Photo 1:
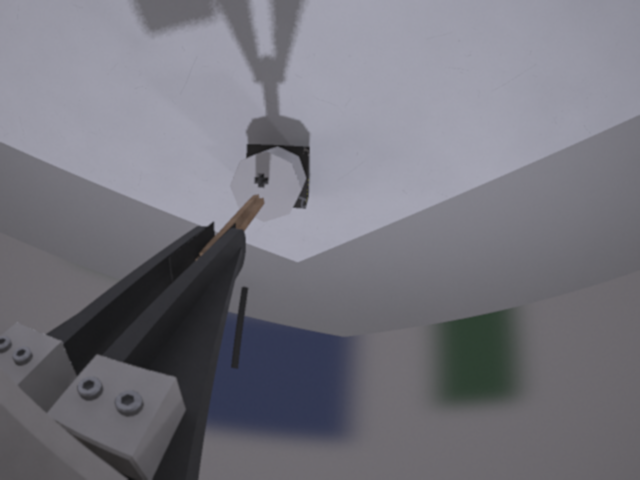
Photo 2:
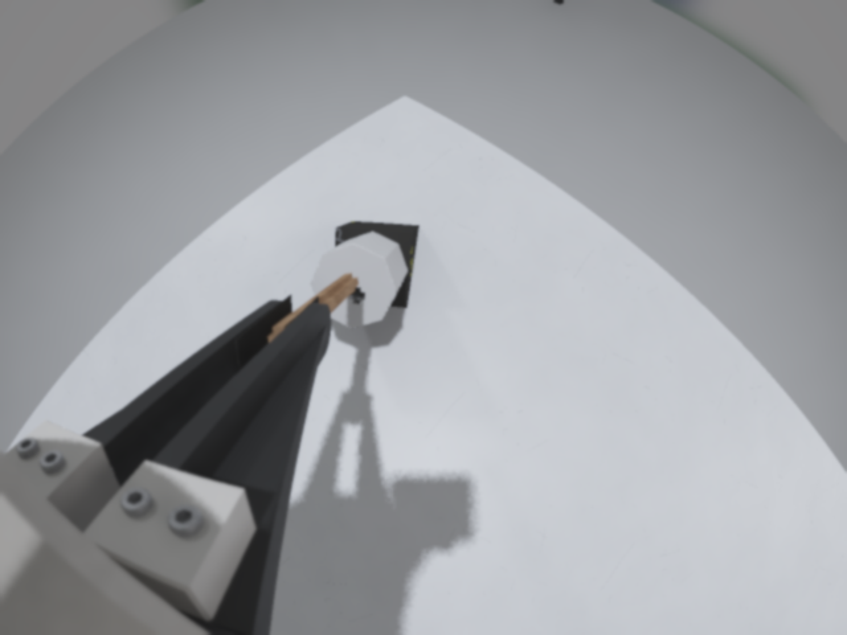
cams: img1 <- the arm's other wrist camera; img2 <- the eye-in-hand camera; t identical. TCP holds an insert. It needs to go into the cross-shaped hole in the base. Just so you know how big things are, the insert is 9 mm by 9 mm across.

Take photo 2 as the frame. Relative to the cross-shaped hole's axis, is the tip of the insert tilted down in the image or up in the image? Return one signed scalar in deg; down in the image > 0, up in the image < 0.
2.5
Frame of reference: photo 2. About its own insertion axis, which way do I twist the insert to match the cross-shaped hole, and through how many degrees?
Clockwise, through 12.1 degrees.
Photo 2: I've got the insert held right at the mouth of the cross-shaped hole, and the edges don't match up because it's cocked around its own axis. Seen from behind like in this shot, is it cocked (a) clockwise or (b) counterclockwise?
b
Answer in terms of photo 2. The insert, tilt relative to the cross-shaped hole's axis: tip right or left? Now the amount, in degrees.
Left, 1.2°
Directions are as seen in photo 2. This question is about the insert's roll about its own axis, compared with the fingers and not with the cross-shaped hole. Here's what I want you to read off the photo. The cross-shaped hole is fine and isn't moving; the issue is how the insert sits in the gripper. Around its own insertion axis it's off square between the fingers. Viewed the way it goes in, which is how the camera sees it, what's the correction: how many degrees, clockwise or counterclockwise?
12.0 degrees clockwise
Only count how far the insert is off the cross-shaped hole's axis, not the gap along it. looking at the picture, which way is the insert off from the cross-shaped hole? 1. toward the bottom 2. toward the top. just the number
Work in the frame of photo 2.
2
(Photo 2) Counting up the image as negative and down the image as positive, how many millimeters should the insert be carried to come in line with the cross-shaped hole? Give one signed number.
+11.1 mm
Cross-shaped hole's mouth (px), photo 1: x=261, y=180
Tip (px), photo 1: x=257, y=201
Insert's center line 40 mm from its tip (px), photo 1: x=239, y=223
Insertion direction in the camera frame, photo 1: [0.02, -0.35, 0.94]
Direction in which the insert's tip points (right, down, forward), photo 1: [0.04, -0.39, 0.92]
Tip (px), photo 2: x=349, y=281
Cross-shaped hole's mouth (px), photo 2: x=356, y=295
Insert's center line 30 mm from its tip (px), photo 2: x=332, y=296
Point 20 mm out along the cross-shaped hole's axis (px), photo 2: x=346, y=307
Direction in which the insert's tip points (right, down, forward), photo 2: [0.07, -0.29, 0.95]
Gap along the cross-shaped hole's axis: 12.8 mm
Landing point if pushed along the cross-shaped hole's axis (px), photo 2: x=356, y=275
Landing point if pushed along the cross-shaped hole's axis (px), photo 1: x=261, y=197
